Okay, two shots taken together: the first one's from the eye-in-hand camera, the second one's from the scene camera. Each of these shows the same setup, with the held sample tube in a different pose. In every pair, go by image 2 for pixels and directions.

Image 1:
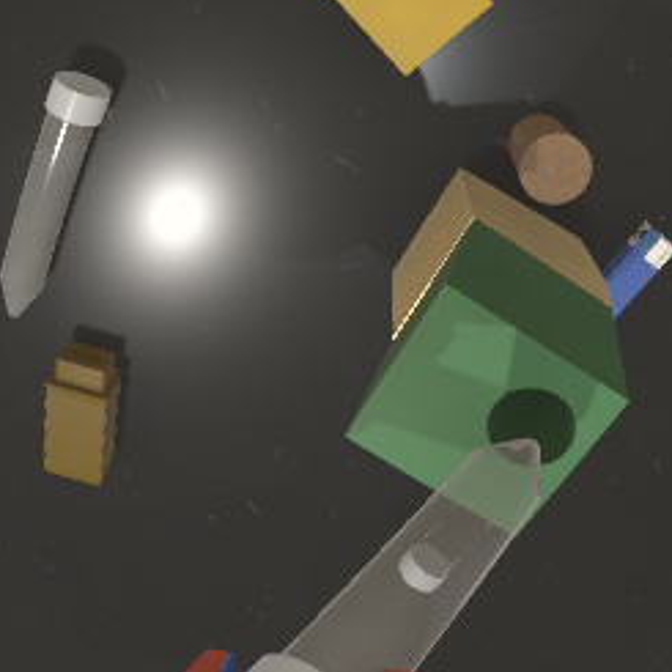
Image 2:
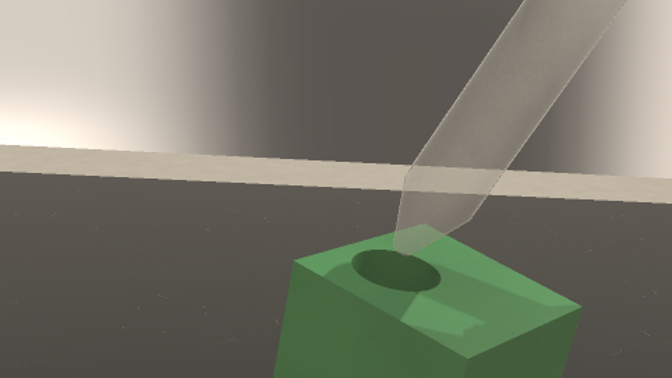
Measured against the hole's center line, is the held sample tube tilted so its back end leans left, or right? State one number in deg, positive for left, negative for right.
-20.4
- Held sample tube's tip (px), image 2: [401, 250]
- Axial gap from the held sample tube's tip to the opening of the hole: 5 mm

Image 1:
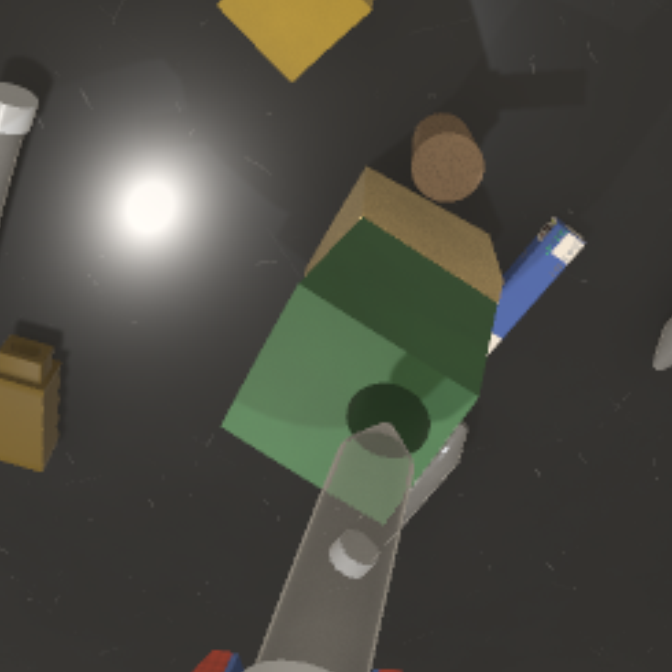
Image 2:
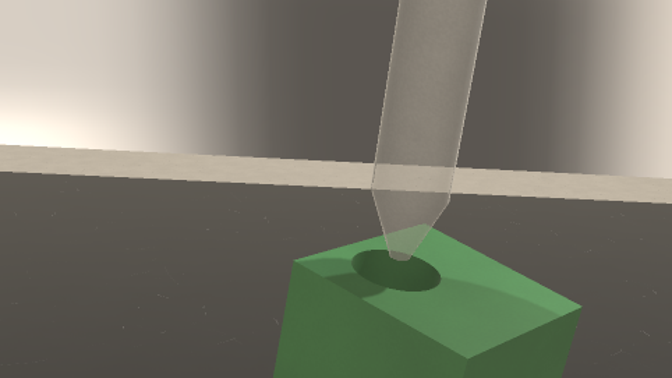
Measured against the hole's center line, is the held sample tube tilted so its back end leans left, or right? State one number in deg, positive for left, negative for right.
2.3
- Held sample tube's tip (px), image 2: [399, 256]
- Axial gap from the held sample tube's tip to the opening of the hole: 4 mm

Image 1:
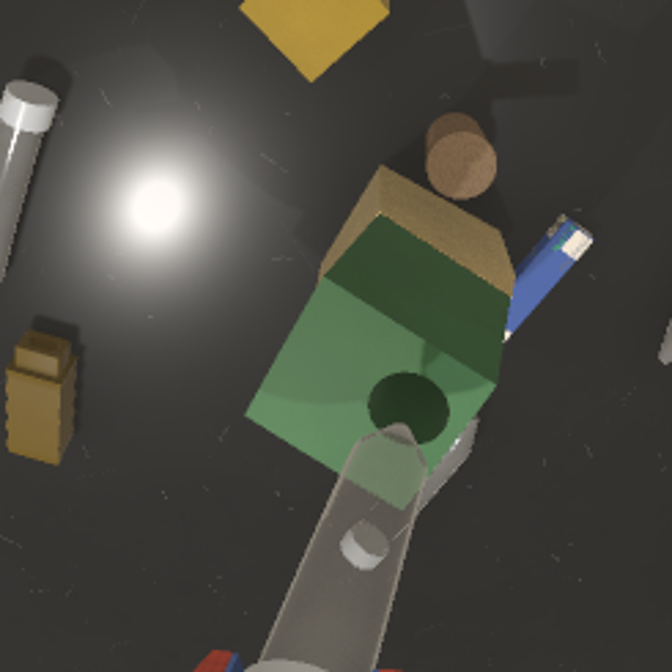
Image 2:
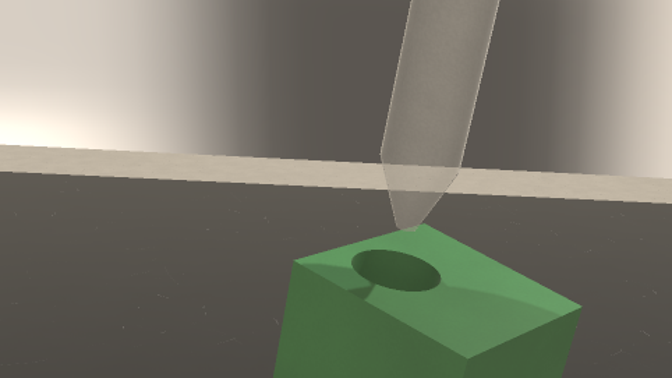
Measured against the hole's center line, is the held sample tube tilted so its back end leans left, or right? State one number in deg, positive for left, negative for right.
0.0
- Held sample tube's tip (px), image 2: [406, 227]
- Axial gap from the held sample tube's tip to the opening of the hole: 14 mm

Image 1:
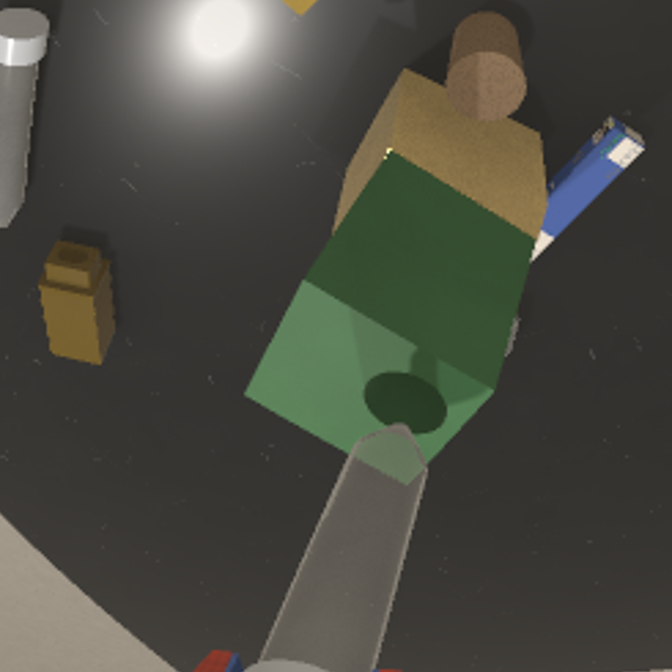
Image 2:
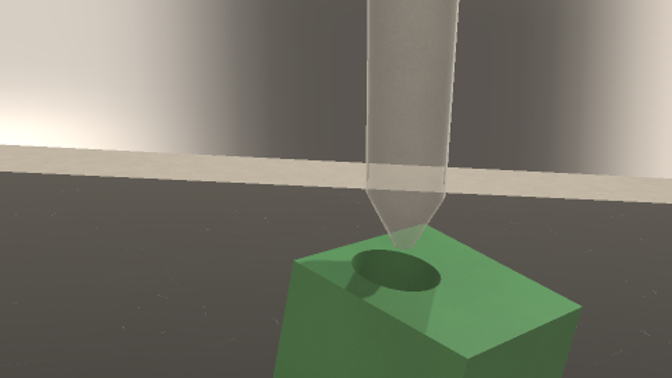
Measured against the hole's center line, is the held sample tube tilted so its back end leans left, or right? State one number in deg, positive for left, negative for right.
7.5
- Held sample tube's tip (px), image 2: [403, 243]
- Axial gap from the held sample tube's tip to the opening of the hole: 6 mm

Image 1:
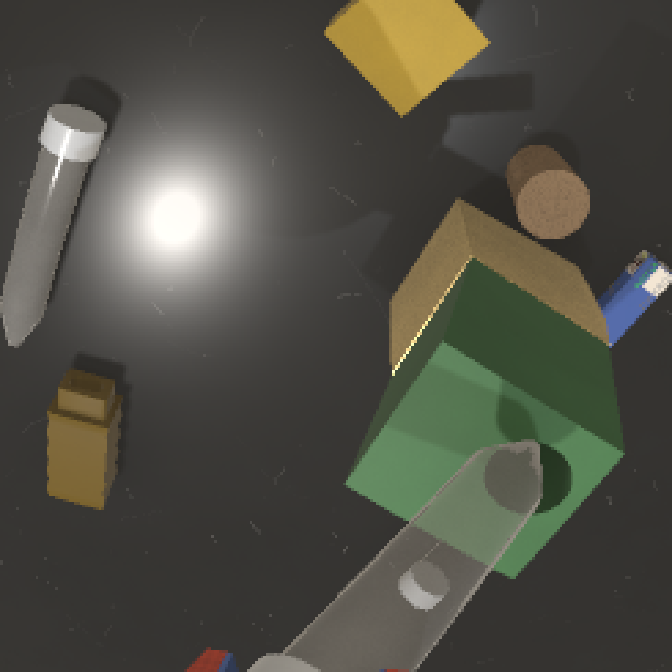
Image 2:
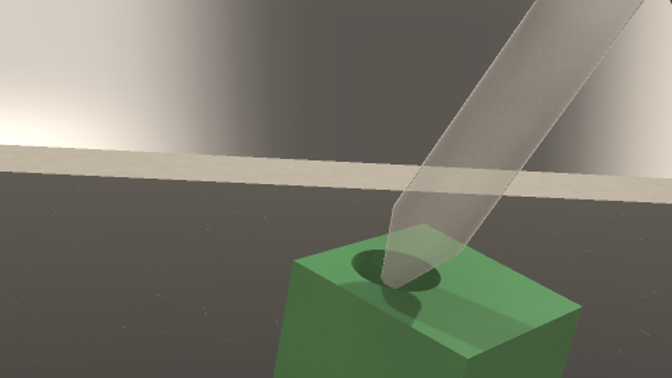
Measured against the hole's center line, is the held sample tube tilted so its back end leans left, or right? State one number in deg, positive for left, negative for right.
-20.6
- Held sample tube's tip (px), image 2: [389, 282]
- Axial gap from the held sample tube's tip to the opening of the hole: 1 mm

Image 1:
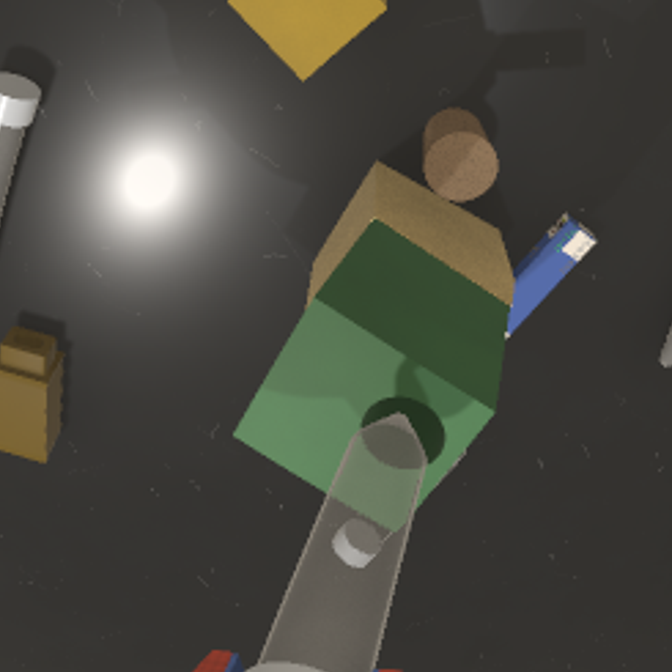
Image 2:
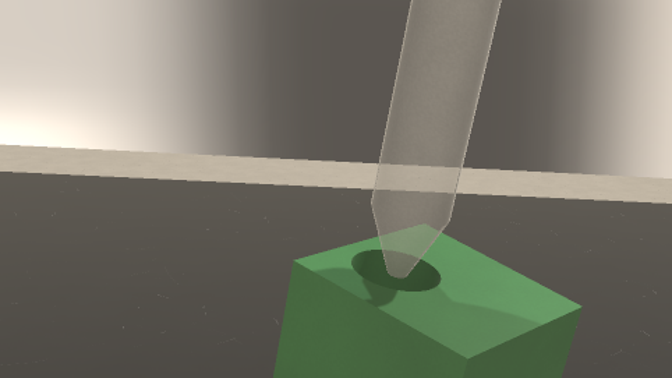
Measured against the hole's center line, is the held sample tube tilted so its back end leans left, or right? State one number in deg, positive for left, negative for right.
0.1
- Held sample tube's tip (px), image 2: [397, 273]
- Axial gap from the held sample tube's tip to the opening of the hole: 1 mm
